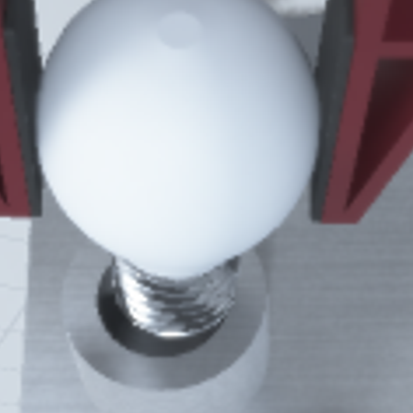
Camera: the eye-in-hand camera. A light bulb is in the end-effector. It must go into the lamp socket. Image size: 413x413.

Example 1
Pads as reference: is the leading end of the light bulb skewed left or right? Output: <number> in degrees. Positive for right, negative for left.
0
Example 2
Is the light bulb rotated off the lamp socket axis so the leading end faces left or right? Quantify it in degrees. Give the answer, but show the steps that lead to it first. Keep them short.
Leading end at (174, 284)
30 mm back along its center line: (177, 124)
If it were straight, that would be at (149, 126)
The difference has a component of 28.6 px right
At about 10.88 px/mm, that's 28.6 / 10.88 = 2.6 mm
Its rear end leans asin(2.6 / 30) = 5° that way, so its leading end points left
Answer: 5 degrees left
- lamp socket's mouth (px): (163, 296)
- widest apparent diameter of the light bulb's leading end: 121 px
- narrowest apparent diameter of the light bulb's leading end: 107 px
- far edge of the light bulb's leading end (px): (165, 232)
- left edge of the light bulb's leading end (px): (115, 292)
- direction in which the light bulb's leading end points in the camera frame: [-0.01, 0.32, 0.95]
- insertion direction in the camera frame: [0.08, 0.31, 0.95]
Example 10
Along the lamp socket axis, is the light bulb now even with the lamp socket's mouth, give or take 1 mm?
yes
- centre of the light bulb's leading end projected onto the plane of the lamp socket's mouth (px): (175, 287)
